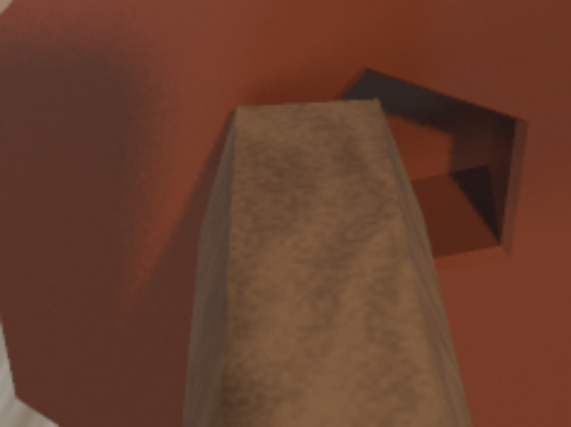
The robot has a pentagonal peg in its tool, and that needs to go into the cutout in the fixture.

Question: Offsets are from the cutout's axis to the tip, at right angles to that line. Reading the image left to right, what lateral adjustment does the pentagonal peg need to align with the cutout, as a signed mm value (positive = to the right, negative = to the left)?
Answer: +9.1 mm

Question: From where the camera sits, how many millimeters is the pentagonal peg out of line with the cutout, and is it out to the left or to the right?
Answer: 9.1 mm, to the left

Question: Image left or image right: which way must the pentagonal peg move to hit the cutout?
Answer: Image right

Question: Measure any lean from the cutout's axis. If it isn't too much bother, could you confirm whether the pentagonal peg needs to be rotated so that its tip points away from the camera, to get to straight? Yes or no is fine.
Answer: No

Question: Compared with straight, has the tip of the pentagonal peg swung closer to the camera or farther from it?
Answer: farther

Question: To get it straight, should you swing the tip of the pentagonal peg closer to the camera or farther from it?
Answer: closer

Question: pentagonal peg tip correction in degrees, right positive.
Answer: 5

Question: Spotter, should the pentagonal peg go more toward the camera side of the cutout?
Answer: No

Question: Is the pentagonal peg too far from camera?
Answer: No

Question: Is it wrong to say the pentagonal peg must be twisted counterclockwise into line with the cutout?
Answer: Yes

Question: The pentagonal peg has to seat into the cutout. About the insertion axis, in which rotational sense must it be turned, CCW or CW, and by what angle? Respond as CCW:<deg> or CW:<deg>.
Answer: CW:22
